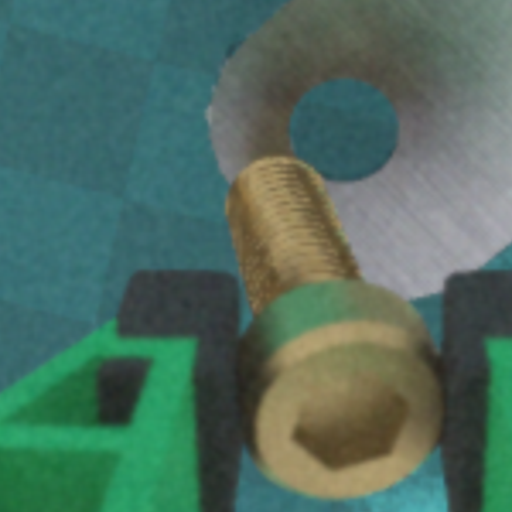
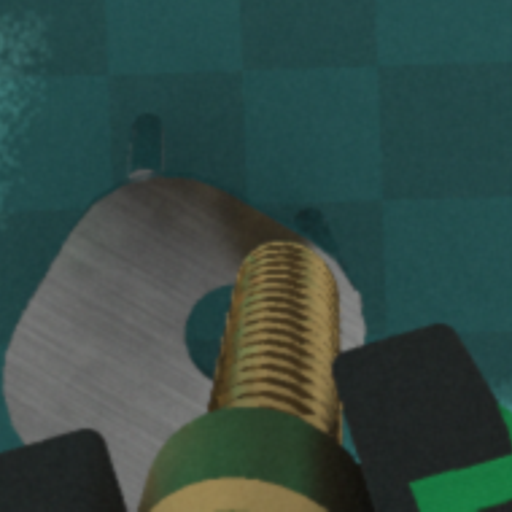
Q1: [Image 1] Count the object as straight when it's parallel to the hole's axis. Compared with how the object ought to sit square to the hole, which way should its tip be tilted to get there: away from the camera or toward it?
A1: Away from the camera

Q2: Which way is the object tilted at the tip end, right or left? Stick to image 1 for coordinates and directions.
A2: Left

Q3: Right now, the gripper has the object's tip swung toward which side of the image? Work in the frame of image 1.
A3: Left

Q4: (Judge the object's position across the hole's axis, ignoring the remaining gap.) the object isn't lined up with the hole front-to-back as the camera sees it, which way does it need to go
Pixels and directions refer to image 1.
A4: forward, toward the camera

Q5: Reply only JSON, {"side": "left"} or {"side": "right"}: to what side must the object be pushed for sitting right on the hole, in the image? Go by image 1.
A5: {"side": "right"}

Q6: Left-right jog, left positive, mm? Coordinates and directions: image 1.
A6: -7.3 mm

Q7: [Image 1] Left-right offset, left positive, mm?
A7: 7.3 mm
